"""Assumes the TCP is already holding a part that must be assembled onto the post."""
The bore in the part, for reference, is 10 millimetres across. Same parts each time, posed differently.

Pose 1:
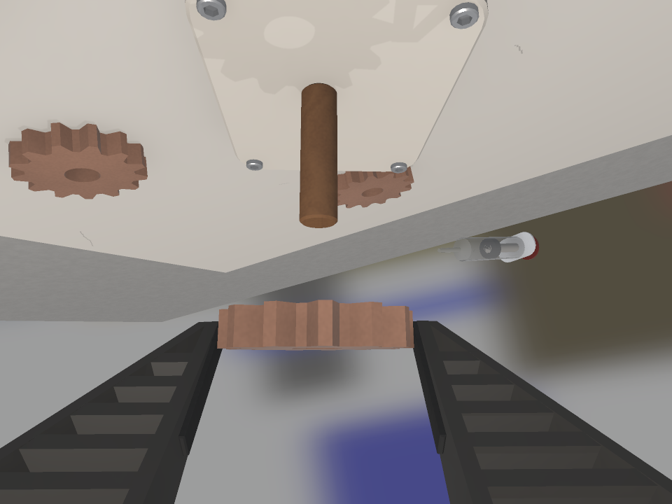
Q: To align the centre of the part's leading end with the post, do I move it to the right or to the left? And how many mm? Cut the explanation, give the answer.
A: 0.3 mm right
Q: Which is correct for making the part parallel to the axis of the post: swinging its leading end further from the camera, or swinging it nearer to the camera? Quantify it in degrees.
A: 1° further
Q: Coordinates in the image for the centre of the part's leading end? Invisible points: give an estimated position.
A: (316, 311)
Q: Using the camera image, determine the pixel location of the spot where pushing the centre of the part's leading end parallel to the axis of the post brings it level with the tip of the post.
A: (317, 217)
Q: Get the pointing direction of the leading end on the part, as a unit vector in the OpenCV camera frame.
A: [0.00, -0.97, 0.23]

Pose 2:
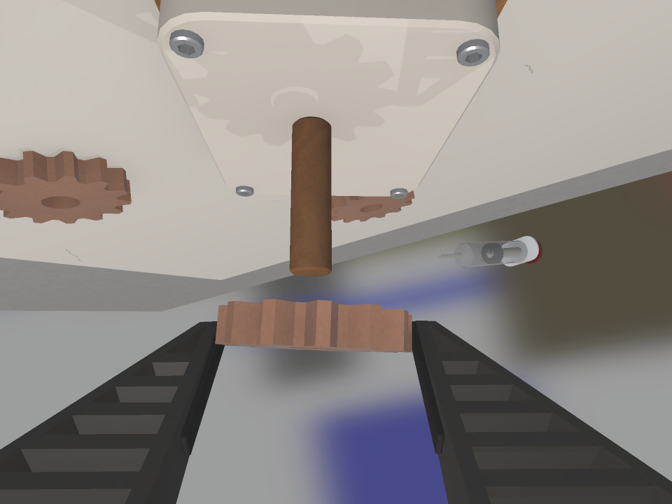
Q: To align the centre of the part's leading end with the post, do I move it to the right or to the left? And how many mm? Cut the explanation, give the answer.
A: 1.2 mm left
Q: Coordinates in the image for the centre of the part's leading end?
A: (316, 311)
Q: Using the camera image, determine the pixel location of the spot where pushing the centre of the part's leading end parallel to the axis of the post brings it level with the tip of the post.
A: (316, 274)
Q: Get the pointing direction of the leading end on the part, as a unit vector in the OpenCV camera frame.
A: [0.04, -0.97, 0.23]

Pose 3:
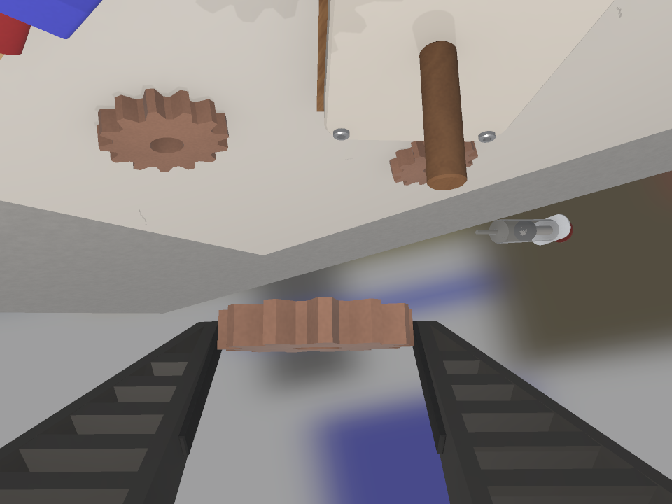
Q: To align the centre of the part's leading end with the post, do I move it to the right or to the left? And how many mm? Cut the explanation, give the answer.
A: 27.6 mm right
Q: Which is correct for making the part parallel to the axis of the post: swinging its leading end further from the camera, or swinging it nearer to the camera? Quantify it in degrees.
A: 1° nearer
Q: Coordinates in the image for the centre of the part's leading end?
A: (316, 311)
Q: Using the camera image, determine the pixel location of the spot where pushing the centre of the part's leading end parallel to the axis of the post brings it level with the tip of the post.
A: (316, 184)
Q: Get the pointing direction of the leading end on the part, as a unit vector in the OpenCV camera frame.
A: [-0.02, -0.97, 0.25]

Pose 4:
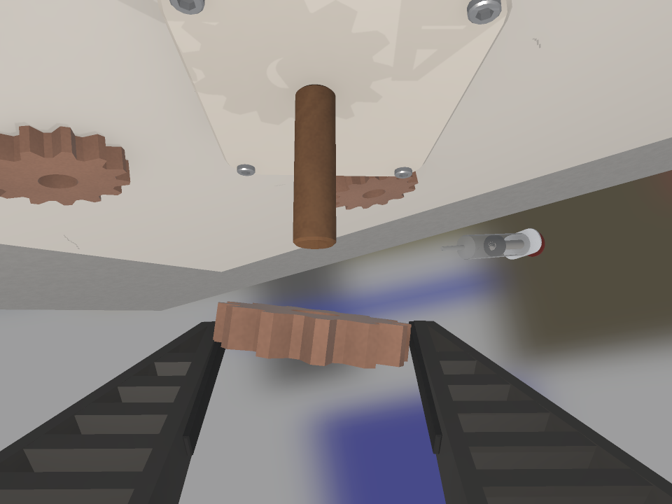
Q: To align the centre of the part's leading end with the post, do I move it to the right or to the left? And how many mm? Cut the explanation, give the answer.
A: 0.3 mm left
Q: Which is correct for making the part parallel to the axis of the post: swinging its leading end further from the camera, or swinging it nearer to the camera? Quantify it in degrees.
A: 8° further
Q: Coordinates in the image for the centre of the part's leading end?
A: (315, 312)
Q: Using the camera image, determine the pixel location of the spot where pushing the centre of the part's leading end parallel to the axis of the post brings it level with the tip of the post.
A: (315, 250)
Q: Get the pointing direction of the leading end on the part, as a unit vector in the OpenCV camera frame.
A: [0.12, -0.99, 0.09]

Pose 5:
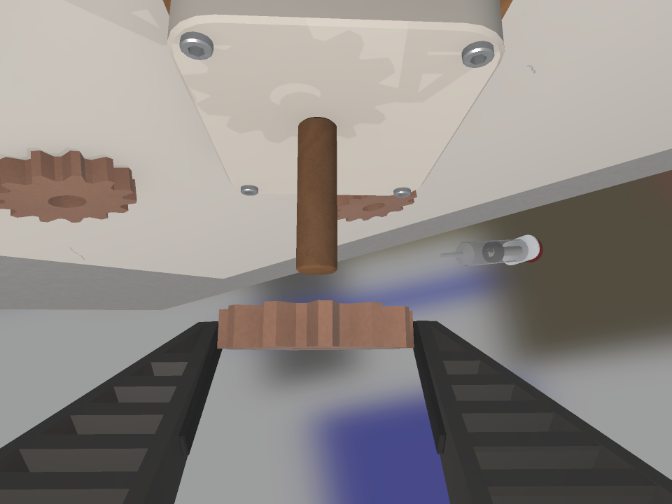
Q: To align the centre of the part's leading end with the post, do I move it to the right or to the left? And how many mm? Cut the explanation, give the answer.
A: 0.0 mm
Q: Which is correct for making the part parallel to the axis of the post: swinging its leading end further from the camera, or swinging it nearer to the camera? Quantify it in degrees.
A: 0°
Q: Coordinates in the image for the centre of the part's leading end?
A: (316, 311)
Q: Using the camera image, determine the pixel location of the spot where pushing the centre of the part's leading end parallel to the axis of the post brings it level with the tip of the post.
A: (317, 271)
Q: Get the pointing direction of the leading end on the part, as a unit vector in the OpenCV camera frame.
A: [0.00, -0.97, 0.22]

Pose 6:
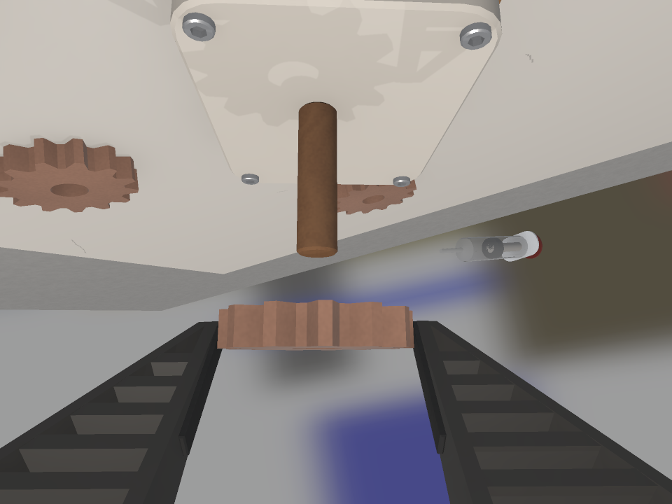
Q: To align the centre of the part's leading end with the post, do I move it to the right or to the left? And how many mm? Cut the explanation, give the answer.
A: 0.0 mm
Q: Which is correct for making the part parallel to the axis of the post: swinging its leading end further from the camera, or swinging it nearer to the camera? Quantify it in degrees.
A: 0°
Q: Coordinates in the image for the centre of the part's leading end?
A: (316, 311)
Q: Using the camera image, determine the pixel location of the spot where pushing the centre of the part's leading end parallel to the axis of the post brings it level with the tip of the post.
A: (317, 253)
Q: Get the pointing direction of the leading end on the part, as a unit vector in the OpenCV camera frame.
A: [0.00, -0.97, 0.23]
